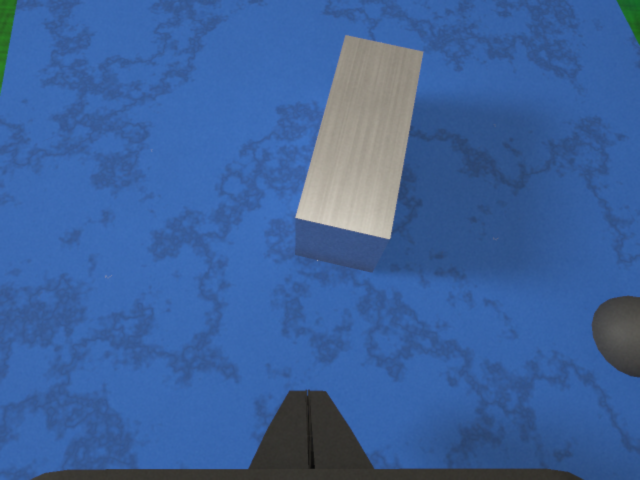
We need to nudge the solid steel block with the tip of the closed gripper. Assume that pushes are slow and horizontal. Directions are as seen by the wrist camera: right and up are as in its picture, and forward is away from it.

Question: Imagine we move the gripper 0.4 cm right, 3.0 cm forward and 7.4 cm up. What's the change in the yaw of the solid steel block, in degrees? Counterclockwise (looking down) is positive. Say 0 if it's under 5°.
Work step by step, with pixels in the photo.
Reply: The push goes from (306, 414) to (319, 195).
In the photo, it goes mostly up.
The center of mass is at (358, 153). Projected to the push's height, it's at (361, 144).
The push's line passes left of the center of mass.
Pushing up, left of the center of mass, turns it clockwise.
Answer: -7

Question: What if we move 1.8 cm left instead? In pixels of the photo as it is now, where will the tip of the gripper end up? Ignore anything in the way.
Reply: (250, 414)

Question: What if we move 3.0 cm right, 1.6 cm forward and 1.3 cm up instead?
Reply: (390, 359)
